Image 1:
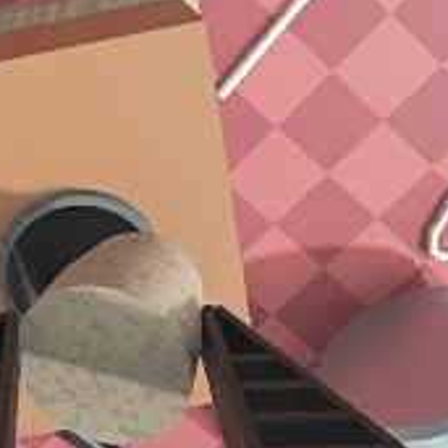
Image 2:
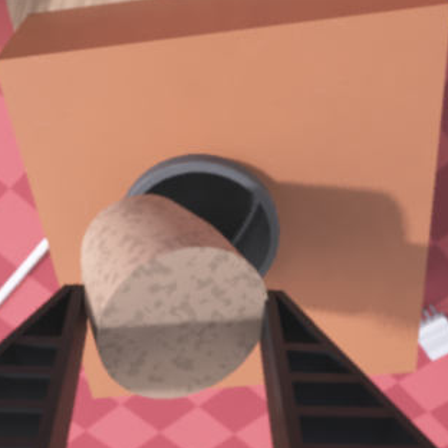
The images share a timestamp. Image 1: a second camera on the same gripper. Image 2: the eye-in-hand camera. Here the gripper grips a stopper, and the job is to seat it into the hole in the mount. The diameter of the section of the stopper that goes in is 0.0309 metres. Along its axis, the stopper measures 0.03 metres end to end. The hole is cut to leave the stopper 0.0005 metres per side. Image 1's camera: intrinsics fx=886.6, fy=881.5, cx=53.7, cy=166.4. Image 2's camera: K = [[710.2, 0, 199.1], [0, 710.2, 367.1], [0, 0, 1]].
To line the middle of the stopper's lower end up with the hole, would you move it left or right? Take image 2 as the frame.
Right
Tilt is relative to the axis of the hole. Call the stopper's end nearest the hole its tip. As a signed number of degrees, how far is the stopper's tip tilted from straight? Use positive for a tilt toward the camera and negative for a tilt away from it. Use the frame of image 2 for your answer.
-3°
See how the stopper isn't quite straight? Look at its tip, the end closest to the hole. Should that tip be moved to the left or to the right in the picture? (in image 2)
Right
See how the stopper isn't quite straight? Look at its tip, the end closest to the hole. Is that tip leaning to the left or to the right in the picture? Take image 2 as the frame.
Left
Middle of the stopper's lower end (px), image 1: (142, 287)
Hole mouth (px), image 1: (80, 274)
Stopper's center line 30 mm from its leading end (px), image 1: (100, 367)
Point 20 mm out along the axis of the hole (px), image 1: (85, 320)
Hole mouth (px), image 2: (198, 239)
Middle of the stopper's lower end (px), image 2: (139, 249)
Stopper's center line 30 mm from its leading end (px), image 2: (185, 327)
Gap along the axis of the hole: 6 mm
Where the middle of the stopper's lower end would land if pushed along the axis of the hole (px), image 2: (141, 235)
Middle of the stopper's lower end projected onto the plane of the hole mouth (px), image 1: (138, 273)
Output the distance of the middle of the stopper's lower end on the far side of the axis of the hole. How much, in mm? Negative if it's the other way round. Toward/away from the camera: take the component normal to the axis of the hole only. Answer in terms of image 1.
+2
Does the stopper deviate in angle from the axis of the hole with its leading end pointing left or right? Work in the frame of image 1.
Right
